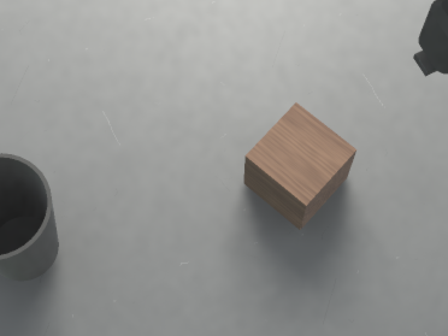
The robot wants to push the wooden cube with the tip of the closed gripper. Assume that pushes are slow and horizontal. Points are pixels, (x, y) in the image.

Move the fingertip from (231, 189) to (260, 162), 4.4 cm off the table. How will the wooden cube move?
It slides, and turns clockwise by about 15° (seen from above).
